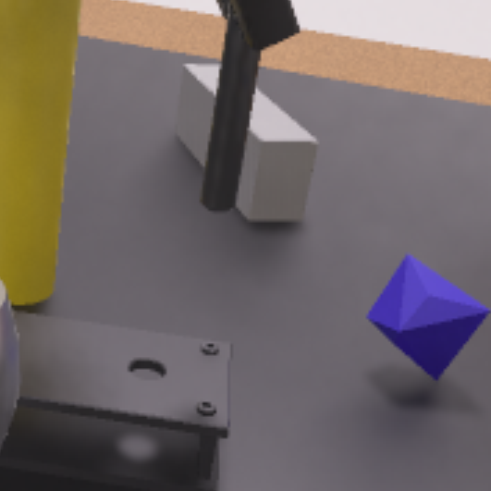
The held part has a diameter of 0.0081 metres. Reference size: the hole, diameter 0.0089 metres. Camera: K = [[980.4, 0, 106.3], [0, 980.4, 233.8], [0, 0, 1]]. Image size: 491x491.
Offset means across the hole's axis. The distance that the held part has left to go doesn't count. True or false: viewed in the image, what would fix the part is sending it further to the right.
False
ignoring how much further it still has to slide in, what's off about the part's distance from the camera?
it's too far
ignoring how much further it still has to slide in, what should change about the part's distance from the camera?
make it closer
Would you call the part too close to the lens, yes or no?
No
